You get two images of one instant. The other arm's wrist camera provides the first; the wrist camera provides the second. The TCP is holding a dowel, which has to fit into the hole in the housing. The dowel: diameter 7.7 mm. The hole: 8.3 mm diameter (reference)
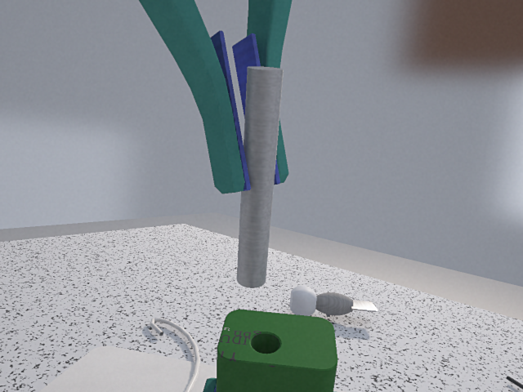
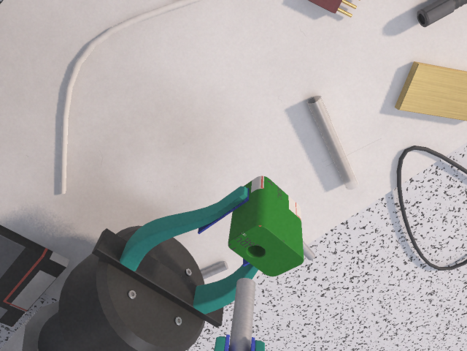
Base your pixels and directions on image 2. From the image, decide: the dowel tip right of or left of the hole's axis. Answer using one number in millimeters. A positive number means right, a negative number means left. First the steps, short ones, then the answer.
Tip at [246, 283], hole at [256, 252]
Gap along the axis ≈ 19.4 mm
Pushed straight in, it lands at [249, 246]
Its miss has a component of 7.2 px left
Scale that way ≈ 2.22 px/mm
Offset = 7.2 / 2.22 = 3.2 mm
=> -3.2
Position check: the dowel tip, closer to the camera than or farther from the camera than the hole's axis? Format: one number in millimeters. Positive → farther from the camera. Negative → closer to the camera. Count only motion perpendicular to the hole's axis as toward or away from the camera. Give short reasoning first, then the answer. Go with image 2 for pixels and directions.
Image 2: tip at [246, 283], hole at [256, 252]
Image 1: tip at [251, 279], hole at [265, 342]
Let g be the gap along the axis, d the offset away from image 2's camera, and s the offset to the right in image 2
s ≈ -3.3 mm
In image 2 it looks 12.7 mm out along the axis: 0.78 g + 0.63 d + 0.01 s = 12.7
In image 1 it looks 15.2 mm out along the axis: 0.77 g - 0.48 d + 0.43 s = 15.2
Solving: g = 19.3 mm, d = -3.7 mm
=> -3.7
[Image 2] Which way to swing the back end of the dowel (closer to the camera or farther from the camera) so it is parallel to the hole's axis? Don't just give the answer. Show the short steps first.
Tip at [246, 283]
20 mm back along its center line: [241, 331]
If it were straight, that would be at [242, 330]
The difference has a component of 1.2 px farther from the camera
At about 1.38 px/mm, that's 1.2 / 1.38 = 0.9 mm
Its back end leans asin(0.9 / 20) = 3° that way, so its tip points closer to the camera
=> closer
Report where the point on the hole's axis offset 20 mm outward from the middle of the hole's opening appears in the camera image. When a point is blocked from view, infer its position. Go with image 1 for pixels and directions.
[269, 280]
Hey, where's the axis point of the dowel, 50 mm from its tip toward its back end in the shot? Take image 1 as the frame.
[264, 84]
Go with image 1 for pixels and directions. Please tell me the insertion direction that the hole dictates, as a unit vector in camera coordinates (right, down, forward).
[-0.05, 0.94, 0.34]
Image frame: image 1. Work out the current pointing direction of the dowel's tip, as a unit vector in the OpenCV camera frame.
[-0.07, 0.92, 0.38]
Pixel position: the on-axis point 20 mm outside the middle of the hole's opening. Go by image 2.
[253, 290]
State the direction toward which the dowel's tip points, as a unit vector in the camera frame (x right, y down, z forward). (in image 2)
[0.11, -0.66, 0.75]
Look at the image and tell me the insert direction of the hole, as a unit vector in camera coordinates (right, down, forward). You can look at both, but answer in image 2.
[0.10, -0.63, 0.77]
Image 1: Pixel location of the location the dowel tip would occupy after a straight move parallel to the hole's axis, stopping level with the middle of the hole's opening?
[248, 339]
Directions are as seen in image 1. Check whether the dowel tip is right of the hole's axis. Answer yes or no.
no
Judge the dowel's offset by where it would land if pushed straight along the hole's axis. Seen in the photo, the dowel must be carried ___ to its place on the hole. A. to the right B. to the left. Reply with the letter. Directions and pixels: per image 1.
A
